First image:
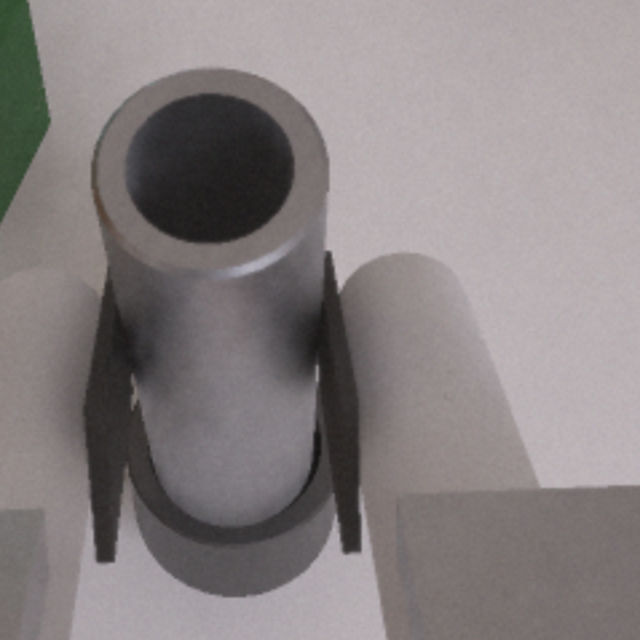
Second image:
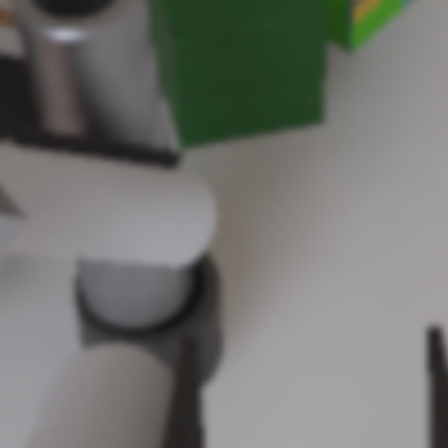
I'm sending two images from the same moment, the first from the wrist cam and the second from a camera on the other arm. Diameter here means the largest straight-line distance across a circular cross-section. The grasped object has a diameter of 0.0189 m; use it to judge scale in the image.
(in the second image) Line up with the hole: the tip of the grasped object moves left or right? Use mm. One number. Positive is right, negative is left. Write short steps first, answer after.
Lower end at (137, 281), hole at (147, 286)
Gap along the axis ≈ 2.4 mm
Pushed straight in, it lands at (137, 289)
Its miss has a component of 9.7 px left
Scale that way ≈ 5.68 px/mm
Offset = 9.7 / 5.68 = 1.7 mm
So: 1.7

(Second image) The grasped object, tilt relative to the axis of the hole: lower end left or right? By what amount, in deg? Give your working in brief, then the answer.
Lower end at (137, 281)
50 mm back along its center line: (97, 93)
If it were straight, that would be at (119, 87)
The difference has a component of 21.9 px left
At about 6.59 px/mm, that's 21.9 / 6.59 = 3.3 mm
Its back end leans asin(3.3 / 50) = 4° that way, so its lower end points right
So: Right, 4°
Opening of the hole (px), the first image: (234, 442)
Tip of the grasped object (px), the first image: (232, 449)
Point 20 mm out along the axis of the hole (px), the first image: (233, 374)
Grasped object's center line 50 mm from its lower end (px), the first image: (218, 282)
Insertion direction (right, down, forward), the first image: [0.02, 0.48, 0.88]
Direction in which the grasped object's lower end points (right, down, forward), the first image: [0.04, 0.42, 0.91]
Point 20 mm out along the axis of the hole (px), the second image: (141, 215)
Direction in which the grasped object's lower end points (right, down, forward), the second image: [0.05, 0.56, 0.83]
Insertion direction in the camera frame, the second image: [-0.01, 0.58, 0.82]
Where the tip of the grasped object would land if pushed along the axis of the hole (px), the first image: (232, 456)
